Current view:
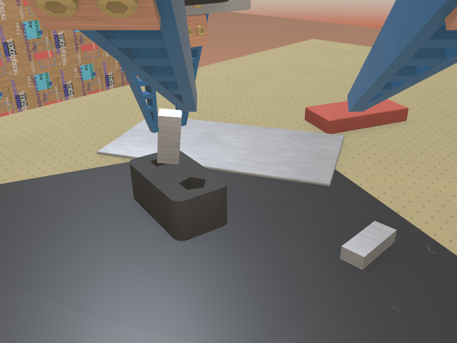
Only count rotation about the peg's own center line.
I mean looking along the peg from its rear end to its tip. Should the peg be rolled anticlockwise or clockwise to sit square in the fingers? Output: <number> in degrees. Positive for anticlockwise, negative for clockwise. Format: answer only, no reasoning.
31.1

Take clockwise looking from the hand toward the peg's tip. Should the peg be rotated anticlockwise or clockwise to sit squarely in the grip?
anticlockwise
